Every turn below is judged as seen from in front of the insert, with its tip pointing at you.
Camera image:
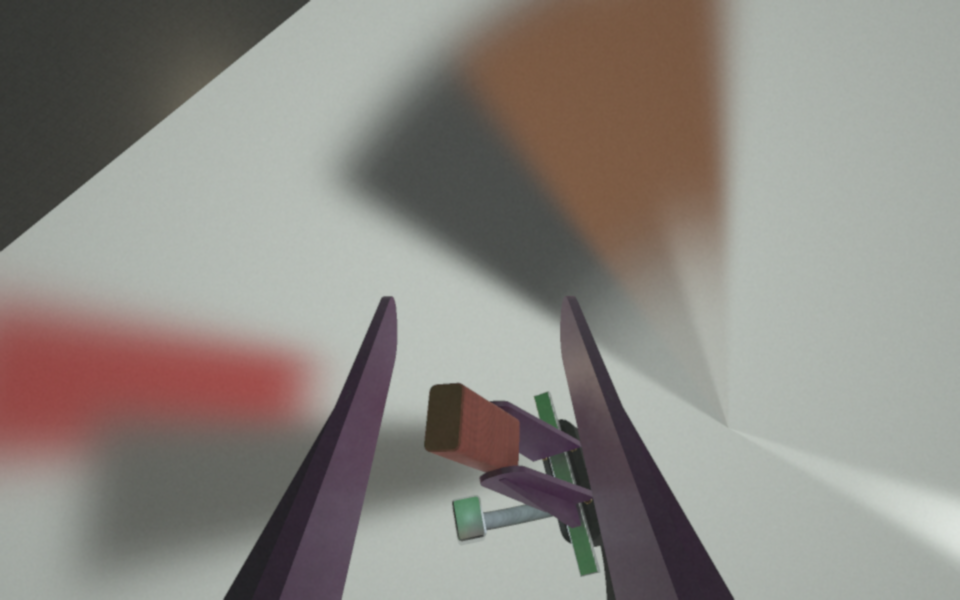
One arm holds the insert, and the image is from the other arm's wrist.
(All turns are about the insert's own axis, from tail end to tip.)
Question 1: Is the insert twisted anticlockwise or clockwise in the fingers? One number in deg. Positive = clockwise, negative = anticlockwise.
16
